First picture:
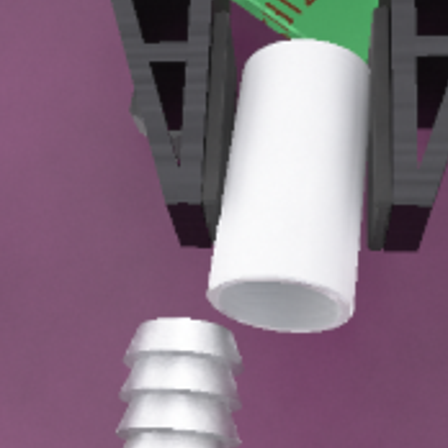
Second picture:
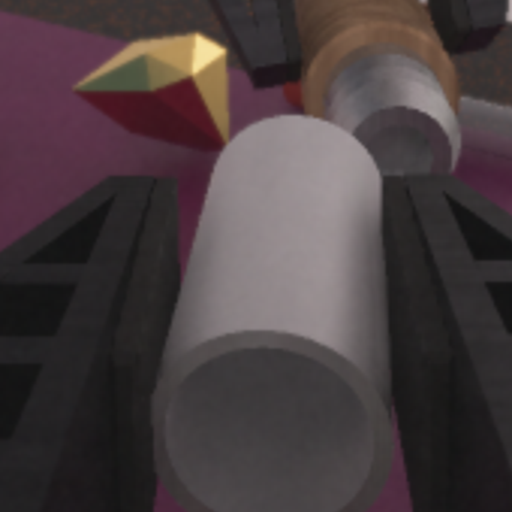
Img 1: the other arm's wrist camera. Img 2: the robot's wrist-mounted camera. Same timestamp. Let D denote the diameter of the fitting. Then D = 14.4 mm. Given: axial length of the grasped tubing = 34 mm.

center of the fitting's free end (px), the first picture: [185, 332]
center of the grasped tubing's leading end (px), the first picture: [278, 306]
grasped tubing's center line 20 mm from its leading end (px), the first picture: [296, 165]
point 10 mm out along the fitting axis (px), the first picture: [191, 254]
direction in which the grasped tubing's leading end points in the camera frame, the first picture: [-0.18, 0.89, -0.42]
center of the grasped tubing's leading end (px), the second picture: [296, 194]
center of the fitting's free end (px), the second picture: [398, 157]
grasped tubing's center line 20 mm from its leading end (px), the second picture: [282, 318]
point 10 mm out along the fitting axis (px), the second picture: [410, 200]
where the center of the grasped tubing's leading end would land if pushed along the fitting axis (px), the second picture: [295, 176]
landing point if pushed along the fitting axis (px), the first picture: [277, 340]
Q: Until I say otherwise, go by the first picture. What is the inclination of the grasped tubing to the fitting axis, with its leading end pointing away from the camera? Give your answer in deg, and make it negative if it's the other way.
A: -4.1
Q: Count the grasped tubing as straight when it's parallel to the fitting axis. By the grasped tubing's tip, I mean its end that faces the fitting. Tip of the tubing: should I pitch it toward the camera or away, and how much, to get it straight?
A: Away, 4.1°
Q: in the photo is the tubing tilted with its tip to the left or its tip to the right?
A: left
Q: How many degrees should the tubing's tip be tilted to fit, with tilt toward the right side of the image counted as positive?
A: 5.0°
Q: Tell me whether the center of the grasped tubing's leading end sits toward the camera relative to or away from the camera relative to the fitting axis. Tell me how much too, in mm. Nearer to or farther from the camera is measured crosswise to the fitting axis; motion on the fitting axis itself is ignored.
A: 1.0 mm away
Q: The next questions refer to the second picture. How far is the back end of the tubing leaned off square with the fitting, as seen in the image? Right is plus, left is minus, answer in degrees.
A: -5.2°
